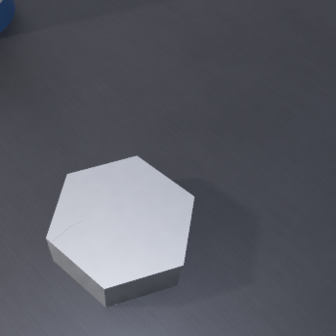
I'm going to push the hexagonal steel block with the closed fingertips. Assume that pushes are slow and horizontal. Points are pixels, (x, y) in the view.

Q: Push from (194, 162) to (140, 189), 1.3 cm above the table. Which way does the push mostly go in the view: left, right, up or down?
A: left

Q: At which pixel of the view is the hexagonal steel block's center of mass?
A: (121, 229)

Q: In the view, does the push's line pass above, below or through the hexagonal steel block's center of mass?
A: Above it

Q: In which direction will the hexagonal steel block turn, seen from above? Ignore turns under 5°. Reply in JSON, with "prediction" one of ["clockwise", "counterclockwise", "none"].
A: {"prediction": "counterclockwise"}
